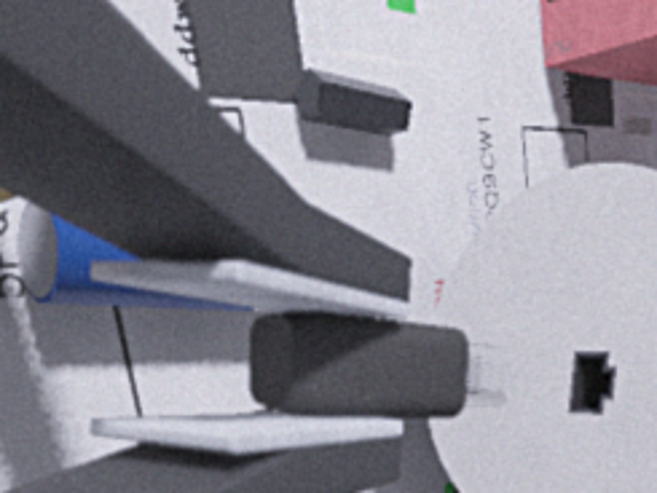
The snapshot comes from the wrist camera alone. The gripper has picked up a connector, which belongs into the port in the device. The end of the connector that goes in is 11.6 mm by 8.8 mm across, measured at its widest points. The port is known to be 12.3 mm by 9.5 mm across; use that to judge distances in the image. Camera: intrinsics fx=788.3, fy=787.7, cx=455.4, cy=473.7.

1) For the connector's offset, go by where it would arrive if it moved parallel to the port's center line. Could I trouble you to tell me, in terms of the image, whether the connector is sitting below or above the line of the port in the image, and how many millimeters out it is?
Below, 3.1 mm
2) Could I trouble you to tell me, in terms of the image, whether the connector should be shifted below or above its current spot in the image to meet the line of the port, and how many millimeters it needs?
Above, 3.1 mm
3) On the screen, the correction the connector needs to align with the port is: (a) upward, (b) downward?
(a) upward
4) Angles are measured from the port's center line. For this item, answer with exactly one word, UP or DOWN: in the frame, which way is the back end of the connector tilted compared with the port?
DOWN
